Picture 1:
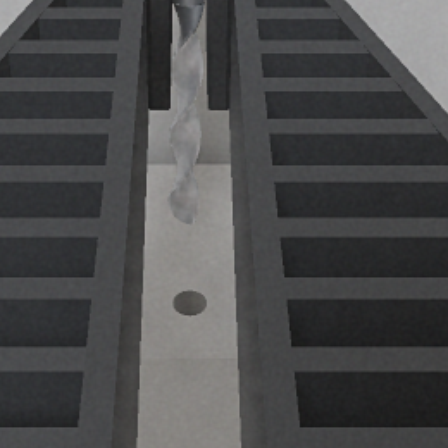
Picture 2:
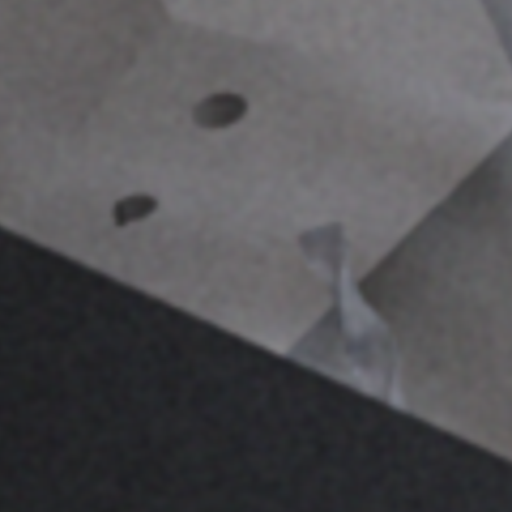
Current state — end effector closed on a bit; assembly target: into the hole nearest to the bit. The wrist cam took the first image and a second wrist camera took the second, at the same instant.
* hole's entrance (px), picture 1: (189, 303)
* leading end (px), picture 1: (182, 216)
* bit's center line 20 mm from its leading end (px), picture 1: (186, 89)
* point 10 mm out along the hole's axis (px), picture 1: (189, 246)
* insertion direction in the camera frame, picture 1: [0.00, 0.85, 0.52]
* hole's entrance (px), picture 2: (219, 111)
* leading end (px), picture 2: (319, 231)
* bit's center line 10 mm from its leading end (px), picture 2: (366, 339)
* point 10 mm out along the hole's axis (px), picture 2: (264, 216)
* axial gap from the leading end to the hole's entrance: 11.4 mm
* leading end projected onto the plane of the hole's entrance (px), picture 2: (267, 113)
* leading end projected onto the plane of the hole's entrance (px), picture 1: (183, 280)
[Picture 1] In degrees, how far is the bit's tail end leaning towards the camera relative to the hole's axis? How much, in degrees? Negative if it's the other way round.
-1.6
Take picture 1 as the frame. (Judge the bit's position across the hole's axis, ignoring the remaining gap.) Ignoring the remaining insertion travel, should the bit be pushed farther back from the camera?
No.
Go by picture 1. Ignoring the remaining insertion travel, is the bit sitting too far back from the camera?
Yes.
